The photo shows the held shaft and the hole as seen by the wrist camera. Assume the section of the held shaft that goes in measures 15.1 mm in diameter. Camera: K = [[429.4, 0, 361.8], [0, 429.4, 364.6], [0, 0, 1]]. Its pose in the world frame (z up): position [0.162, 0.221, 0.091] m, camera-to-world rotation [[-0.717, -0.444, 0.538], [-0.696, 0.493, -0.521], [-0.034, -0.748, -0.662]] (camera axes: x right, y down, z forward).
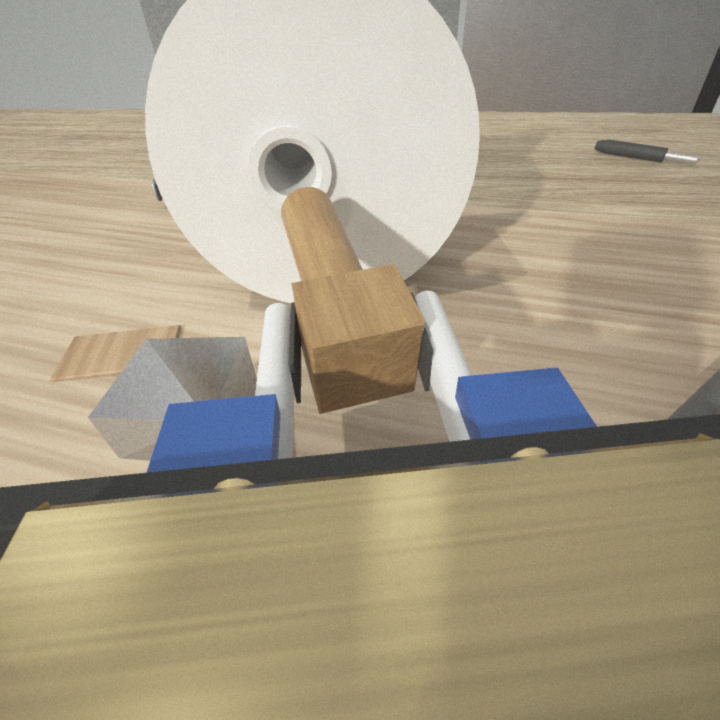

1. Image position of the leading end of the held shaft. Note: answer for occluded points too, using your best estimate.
(307, 212)
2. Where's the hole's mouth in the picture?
(290, 172)
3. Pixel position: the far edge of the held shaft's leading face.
(305, 235)
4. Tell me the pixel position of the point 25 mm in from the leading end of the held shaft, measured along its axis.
(327, 264)
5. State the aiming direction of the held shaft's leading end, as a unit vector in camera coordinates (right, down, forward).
[-0.28, -0.74, 0.61]
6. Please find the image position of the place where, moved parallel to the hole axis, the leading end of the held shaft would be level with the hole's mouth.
(307, 198)
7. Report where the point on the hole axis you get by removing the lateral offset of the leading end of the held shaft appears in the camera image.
(289, 185)
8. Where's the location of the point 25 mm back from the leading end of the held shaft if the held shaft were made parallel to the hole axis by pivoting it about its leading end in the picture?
(307, 252)
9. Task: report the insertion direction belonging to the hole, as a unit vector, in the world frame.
[0.76, -0.64, 0.00]
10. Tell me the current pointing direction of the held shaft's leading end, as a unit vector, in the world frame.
[0.86, -0.49, 0.16]
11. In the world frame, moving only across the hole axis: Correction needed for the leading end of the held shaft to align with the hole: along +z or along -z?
+z
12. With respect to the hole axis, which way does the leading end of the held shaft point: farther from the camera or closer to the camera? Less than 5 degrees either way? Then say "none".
closer
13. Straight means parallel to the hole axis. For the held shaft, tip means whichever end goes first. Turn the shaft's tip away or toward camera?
away
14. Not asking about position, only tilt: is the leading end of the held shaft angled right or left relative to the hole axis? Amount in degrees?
11.6 degrees left
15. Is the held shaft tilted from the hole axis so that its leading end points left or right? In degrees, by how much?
11.6 degrees left
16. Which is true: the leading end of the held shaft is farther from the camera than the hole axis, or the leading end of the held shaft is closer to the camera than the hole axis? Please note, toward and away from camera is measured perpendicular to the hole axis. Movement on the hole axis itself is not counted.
farther
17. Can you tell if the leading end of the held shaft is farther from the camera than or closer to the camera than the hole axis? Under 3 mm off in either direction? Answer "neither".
farther
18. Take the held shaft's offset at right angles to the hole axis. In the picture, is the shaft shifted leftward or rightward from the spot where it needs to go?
It's shifted rightward.
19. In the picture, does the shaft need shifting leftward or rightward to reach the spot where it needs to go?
It needs shifting leftward.
